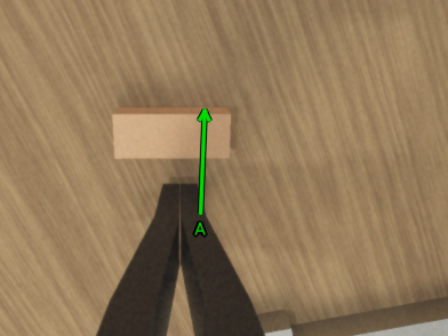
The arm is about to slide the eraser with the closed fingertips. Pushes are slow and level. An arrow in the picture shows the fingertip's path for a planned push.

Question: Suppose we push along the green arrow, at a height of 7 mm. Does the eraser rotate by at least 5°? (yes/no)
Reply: yes
